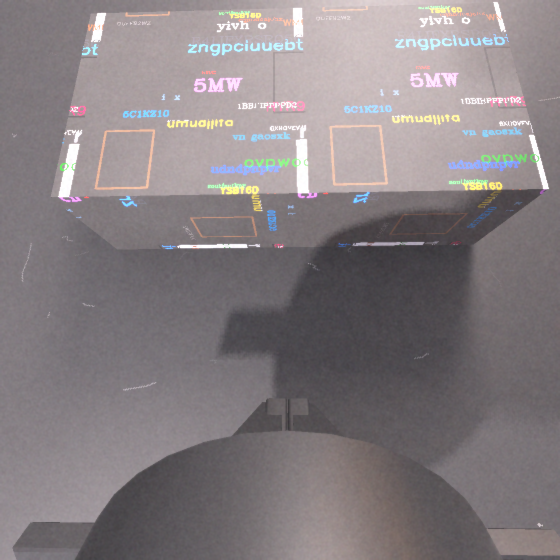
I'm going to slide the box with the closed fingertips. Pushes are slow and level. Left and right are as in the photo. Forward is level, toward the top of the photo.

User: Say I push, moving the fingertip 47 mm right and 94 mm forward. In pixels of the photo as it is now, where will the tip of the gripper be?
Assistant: (397, 169)

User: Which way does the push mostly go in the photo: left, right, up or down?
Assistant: up

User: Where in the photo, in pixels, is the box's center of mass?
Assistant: (292, 135)

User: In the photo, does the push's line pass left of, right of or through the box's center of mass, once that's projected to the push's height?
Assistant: Right of it

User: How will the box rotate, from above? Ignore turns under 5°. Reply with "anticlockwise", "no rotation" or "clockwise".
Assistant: anticlockwise

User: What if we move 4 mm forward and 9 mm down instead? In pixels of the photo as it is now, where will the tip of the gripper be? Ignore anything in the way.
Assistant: (287, 392)

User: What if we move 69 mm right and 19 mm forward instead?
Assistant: (482, 349)

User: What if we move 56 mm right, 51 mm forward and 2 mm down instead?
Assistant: (430, 267)
